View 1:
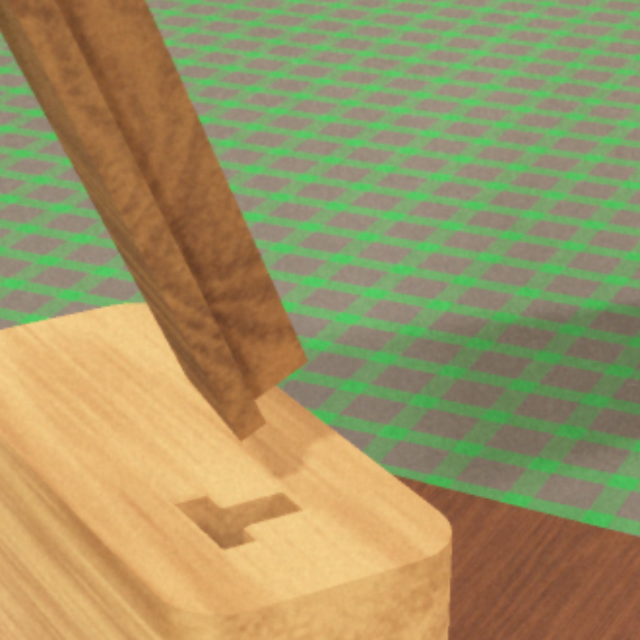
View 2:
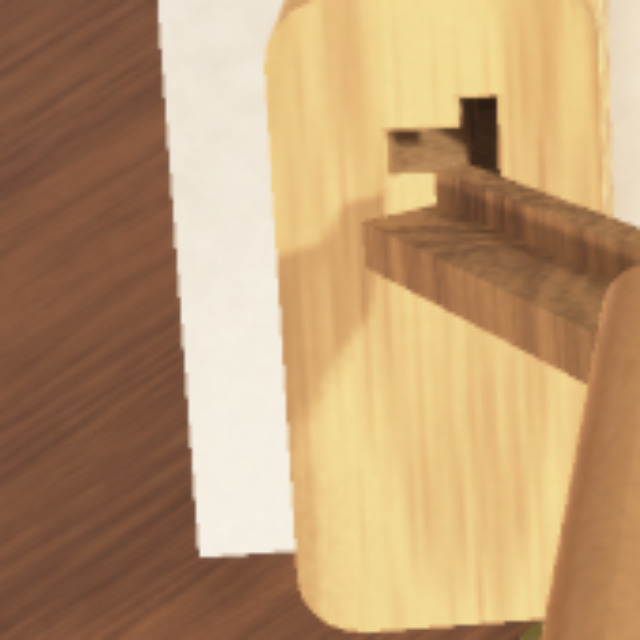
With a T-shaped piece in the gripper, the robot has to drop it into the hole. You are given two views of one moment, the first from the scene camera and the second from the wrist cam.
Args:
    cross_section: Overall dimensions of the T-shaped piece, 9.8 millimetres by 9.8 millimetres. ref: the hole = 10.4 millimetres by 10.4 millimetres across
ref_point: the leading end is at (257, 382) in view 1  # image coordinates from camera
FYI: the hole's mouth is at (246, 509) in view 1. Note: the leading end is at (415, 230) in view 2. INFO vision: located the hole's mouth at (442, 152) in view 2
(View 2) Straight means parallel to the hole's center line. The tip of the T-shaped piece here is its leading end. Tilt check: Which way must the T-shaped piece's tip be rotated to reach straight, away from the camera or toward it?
The tip must be rotated 24° toward the camera.
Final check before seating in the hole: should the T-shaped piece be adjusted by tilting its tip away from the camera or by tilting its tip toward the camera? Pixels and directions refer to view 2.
It should be adjusted by tilting its tip 24° toward the camera.
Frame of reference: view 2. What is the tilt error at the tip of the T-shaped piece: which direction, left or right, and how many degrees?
Left, 23°
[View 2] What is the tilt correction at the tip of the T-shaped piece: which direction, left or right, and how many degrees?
Right, 23°
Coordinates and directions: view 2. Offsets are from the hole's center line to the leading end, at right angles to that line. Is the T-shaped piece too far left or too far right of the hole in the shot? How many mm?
Left, 1.2 mm
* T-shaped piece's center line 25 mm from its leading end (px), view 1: (177, 220)
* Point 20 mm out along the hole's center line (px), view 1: (245, 320)
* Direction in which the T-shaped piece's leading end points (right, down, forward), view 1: [0.29, 0.55, 0.78]
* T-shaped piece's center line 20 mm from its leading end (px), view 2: (506, 272)
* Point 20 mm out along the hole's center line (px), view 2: (421, 272)
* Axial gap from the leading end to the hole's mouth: 13.3 mm
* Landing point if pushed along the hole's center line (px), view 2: (429, 153)
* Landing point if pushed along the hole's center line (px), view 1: (257, 506)
